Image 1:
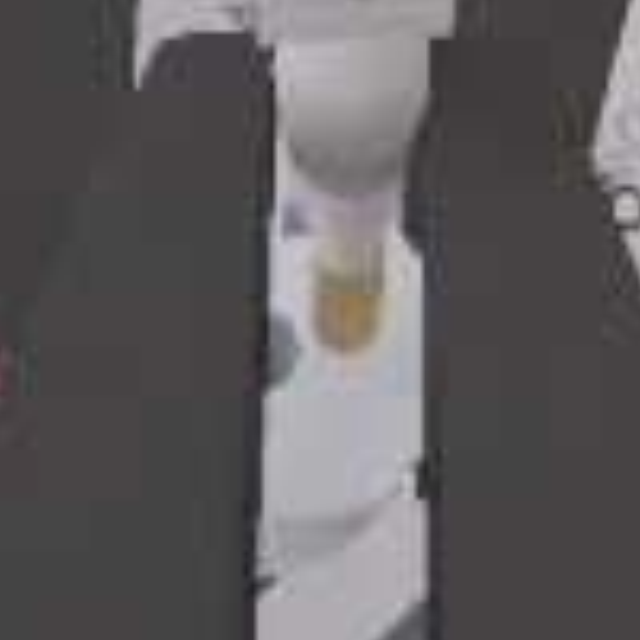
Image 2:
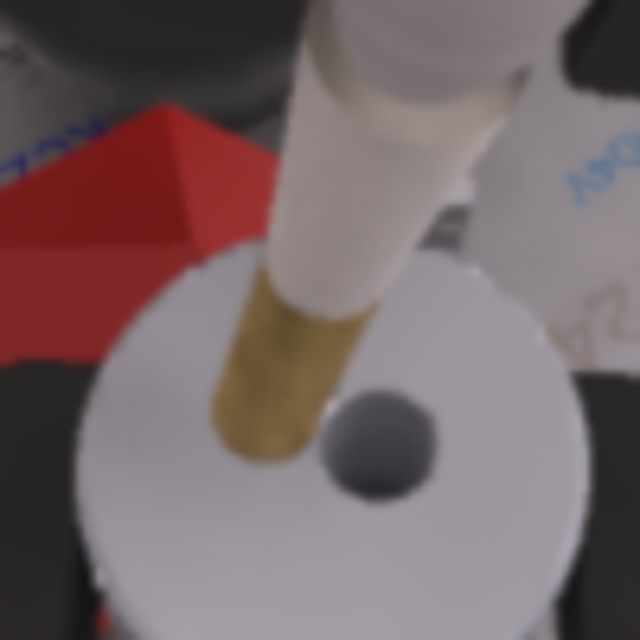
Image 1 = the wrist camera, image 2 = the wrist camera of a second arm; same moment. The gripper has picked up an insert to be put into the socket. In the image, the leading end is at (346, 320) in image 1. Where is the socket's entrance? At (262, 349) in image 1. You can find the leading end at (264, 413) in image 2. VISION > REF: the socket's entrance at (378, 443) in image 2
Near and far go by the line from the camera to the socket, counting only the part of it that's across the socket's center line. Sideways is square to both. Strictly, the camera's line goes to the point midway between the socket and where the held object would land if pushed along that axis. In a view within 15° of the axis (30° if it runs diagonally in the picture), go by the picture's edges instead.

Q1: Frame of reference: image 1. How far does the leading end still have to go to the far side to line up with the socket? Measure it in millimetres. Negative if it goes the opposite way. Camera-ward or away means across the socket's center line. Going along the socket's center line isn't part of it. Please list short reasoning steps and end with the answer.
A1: Image 1: leading end at (346, 320), socket at (262, 349)
Image 2: leading end at (264, 413), socket at (378, 443)
Let g be the gap along the axis, d the offset away from image 1's camera, and s the offset to the right in image 1
s ≈ 4.5 mm
In image 1 it looks 4.2 mm out along the axis: 0.32 g + 0.95 d - 0.05 s = 4.2
In image 2 it looks 0.8 mm out along the axis: 0.36 g - 0.86 d + 0.36 s = 0.8
Solving: g = 4.9 mm, d = 3.0 mm
Final answer: -3.0

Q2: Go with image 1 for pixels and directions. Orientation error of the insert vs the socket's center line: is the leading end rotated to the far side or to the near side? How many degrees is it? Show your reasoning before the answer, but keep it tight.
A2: If it were straight, the insert would be seen about 21° from end-on
It's seen about 18° from end-on
Its back end leans 21 - 18 = 3° to the near side, so its leading end points to the far side
Final answer: 3 deg to the far side

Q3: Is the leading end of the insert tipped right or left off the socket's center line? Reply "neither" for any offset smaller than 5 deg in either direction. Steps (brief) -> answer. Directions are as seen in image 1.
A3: Leading end at (346, 320)
30 mm back along its center line: (350, 150)
If it were straight, that would be at (436, 152)
The difference has a component of 78.9 px left
At about 17.19 px/mm, that's 78.9 / 17.19 = 4.6 mm
Its back end leans asin(4.6 / 30) = 9° that way, so its leading end points right
Final answer: Right
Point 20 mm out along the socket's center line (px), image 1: (305, 251)
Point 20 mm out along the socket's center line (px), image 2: (396, 255)
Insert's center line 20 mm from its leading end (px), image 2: (347, 213)
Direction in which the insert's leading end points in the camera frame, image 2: [-0.24, 0.55, 0.80]
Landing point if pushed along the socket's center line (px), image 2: (266, 452)
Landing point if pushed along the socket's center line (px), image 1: (334, 341)

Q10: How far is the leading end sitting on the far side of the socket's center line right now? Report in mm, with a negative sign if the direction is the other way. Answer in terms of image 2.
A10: -0.5

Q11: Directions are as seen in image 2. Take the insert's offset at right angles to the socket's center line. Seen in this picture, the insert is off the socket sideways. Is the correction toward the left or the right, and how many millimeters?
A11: Toward the right, 5.4 mm

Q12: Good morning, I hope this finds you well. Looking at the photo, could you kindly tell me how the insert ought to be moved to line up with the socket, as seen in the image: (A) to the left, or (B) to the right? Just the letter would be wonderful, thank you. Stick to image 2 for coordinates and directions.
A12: B
